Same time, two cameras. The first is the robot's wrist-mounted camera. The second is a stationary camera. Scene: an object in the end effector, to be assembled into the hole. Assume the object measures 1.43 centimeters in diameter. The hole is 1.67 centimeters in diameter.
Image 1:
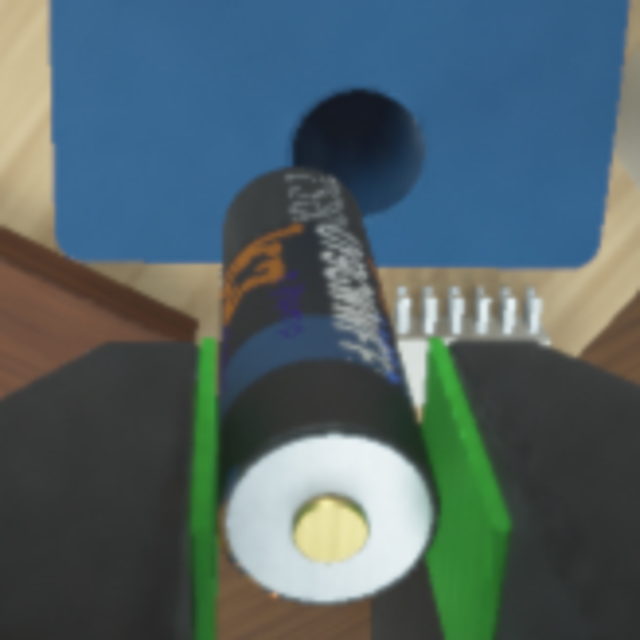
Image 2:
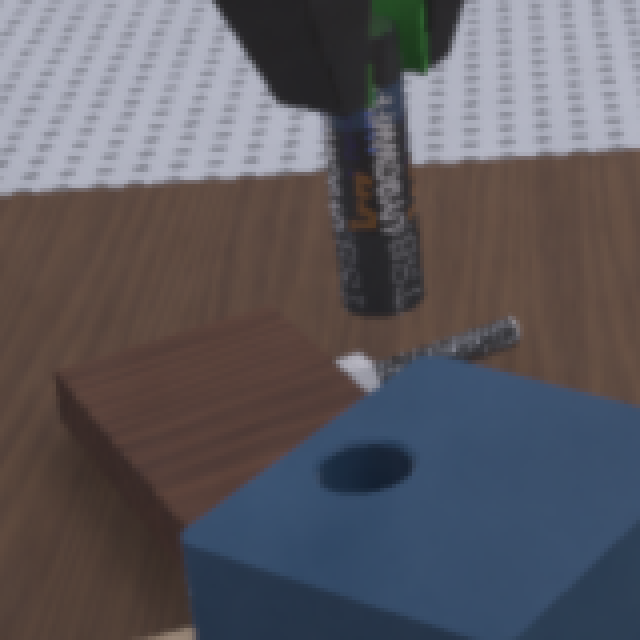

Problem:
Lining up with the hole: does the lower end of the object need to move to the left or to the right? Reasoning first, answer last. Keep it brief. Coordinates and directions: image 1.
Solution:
Tip at [293, 232], hole at [359, 156]
Gap along the axis ≈ 27.2 mm
Pushed straight in, it lands at [283, 155]
Its miss has a component of 73.8 px to the left
Scale that way ≈ 8.11 px/mm
Offset = 73.8 / 8.11 = 9.1 mm
Answer: Right
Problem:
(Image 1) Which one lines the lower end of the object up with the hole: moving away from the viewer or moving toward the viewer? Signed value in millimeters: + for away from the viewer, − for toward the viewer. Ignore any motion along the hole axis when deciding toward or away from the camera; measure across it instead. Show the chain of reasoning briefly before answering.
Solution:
Image 1: tip at [293, 232], hole at [359, 156]
Image 2: tip at [384, 300], hole at [364, 465]
Let g be the gap along the axis, d the offset away from image 1's camera, and s the offset to the right in image 1
s ≈ -9.1 mm
In image 1 it looks 5.2 mm out along the axis: 0.31 g + 0.95 d + 0.1 s = 5.2
In image 2 it looks 27.1 mm out along the axis: 0.86 g + 0.21 d - 0.46 s = 27.1
Solving: g = 27.2 mm, d = -2.5 mm
Answer: 2.5
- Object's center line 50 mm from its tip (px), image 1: [329, 522]
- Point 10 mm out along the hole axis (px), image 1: [367, 181]
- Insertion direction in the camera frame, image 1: [-0.03, -0.37, 0.93]
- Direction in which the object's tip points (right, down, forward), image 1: [-0.03, -0.38, 0.92]
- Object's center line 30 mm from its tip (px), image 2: [366, 139]
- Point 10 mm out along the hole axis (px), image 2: [359, 414]
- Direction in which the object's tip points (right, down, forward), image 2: [0.06, 0.95, 0.30]
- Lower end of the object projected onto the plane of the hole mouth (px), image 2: [397, 439]
